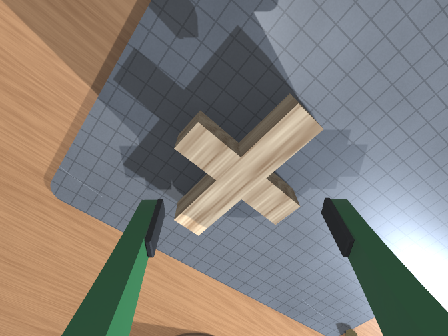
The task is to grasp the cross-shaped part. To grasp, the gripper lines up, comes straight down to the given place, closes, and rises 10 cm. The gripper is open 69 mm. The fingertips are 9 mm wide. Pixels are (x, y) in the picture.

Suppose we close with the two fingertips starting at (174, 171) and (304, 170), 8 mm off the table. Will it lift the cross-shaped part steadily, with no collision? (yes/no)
yes
